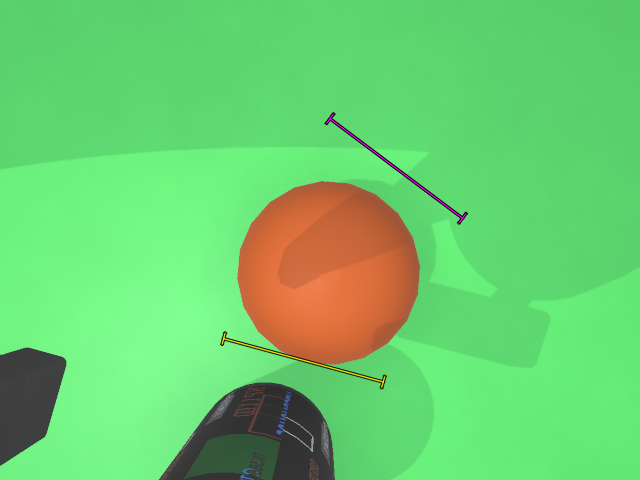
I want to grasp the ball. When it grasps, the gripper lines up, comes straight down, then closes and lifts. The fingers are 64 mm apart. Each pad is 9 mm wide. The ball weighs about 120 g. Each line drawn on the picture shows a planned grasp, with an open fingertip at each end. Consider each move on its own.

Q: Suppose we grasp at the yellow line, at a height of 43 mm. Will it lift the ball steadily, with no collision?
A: No

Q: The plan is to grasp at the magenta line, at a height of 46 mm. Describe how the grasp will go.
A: The fingers miss it, and close on air.

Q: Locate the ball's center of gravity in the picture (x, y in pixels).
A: [328, 271]
